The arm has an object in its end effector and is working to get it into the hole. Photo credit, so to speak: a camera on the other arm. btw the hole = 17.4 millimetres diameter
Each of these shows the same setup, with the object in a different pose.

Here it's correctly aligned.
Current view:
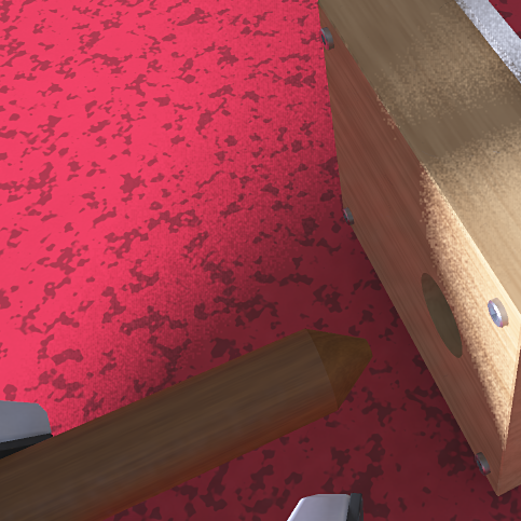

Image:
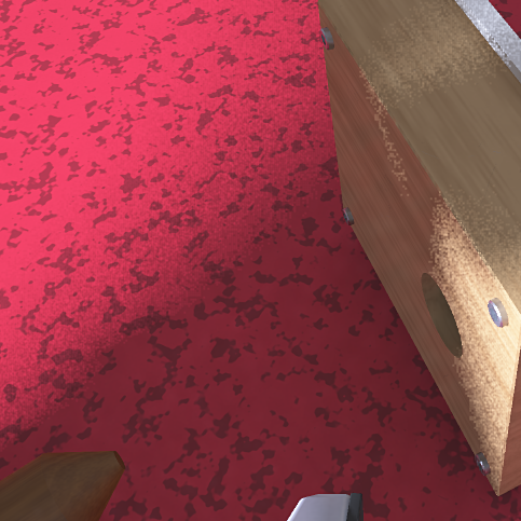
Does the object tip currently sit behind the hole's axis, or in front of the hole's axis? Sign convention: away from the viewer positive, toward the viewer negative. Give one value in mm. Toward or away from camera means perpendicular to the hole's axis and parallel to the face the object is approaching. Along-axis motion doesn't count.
2
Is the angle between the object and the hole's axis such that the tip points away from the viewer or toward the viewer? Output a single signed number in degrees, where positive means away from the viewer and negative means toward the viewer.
-5
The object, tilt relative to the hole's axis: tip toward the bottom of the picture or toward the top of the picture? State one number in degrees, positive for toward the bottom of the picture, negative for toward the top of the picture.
-10
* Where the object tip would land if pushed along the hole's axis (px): [439, 316]

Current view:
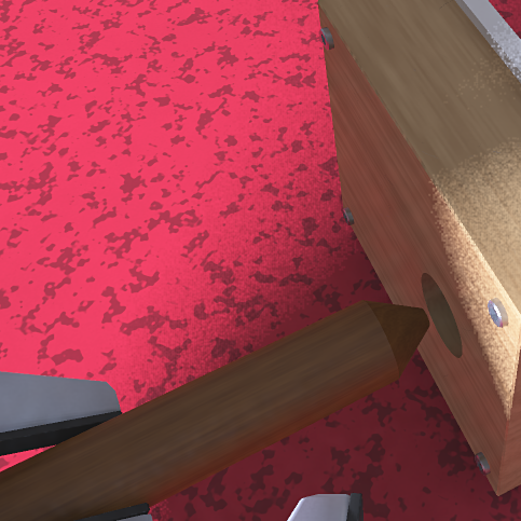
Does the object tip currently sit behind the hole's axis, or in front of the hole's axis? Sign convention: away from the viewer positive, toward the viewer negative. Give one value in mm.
-3
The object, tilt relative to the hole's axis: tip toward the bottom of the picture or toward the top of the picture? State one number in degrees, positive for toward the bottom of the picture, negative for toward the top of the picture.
-2
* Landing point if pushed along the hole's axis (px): [442, 309]

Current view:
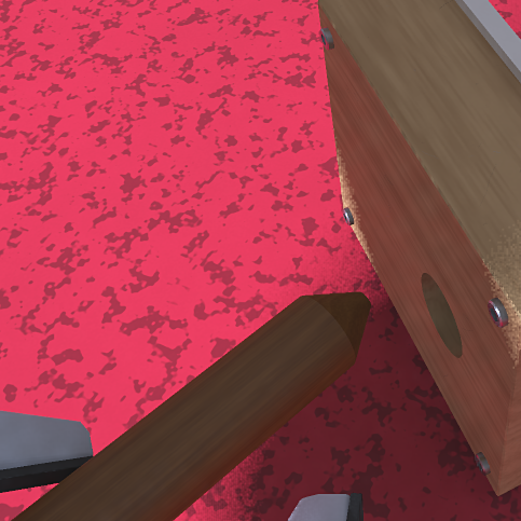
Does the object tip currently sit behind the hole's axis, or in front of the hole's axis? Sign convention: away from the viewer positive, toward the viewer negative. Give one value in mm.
0
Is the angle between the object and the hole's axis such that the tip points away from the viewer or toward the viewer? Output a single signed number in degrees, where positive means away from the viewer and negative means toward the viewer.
12
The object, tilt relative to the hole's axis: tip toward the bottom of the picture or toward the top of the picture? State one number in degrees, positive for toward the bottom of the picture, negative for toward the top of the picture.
-15
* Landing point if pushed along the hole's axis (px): [423, 274]
